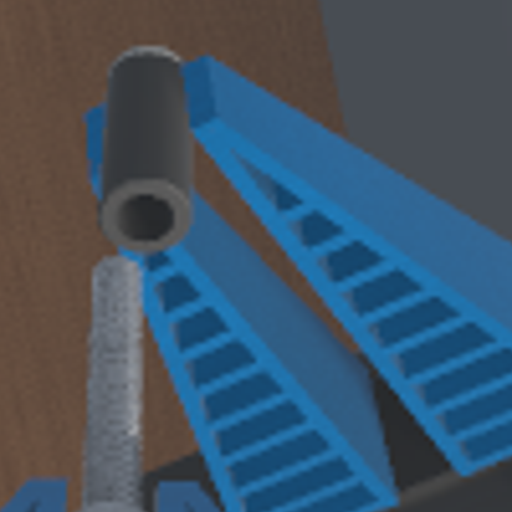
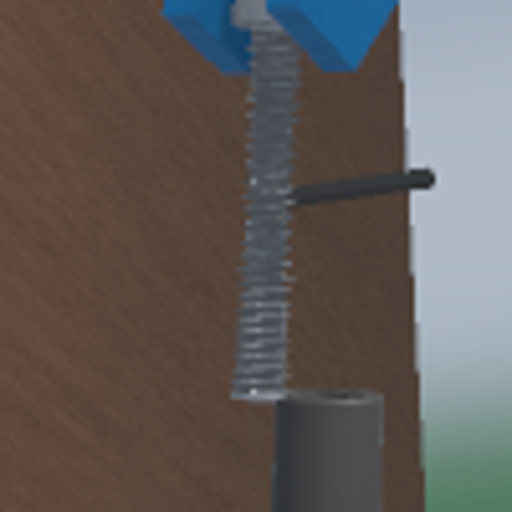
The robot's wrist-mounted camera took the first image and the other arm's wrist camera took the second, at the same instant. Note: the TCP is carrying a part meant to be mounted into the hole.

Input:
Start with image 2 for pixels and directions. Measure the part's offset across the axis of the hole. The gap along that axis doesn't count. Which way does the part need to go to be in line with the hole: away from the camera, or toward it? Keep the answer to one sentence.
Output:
It needs to go away from the camera.
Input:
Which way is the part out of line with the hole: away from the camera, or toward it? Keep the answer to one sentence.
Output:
It is out of line toward the camera.
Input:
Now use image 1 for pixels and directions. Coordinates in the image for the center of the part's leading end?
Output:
[116, 273]
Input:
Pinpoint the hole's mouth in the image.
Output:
[144, 218]
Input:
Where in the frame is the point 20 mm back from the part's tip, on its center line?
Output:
[113, 396]
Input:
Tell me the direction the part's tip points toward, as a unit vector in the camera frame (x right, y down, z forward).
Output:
[-0.07, -0.46, 0.89]
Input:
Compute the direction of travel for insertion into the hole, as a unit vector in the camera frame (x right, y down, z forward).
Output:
[-0.05, -0.46, 0.89]
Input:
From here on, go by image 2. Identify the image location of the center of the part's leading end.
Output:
[258, 397]
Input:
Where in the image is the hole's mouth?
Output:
[329, 394]
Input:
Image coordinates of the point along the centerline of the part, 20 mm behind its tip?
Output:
[268, 200]
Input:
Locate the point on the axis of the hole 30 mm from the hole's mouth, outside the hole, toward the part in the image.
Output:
[337, 112]
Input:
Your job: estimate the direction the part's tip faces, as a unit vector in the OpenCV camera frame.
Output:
[-0.04, 0.99, -0.14]
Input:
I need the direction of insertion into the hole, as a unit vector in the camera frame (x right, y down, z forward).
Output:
[-0.02, 0.99, -0.15]
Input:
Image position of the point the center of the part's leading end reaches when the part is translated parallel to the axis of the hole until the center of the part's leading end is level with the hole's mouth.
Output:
[258, 399]
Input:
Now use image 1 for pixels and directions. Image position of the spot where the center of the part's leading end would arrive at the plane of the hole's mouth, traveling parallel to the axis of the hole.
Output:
[116, 272]
